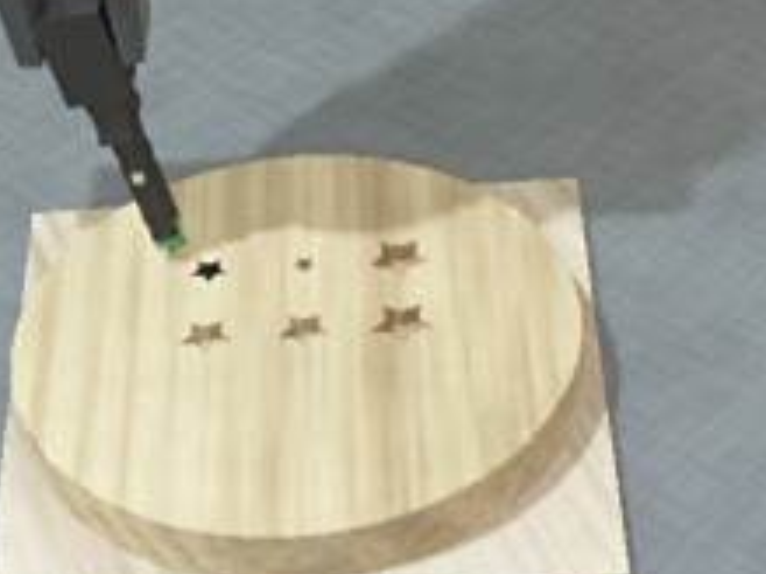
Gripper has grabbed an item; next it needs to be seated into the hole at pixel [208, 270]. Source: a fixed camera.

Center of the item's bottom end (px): (173, 244)
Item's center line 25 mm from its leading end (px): (136, 158)
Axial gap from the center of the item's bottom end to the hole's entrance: 2.8 mm
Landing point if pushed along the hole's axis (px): (175, 254)
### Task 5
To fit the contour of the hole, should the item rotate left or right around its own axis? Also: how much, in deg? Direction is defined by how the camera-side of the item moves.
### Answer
Unclear from this view: somewhere between 24° left and 14° right. I'd look again from closer, or from another side.
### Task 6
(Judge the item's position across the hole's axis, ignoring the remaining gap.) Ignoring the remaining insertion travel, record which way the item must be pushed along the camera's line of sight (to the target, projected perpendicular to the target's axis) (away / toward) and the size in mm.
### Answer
Toward, 8.4 mm
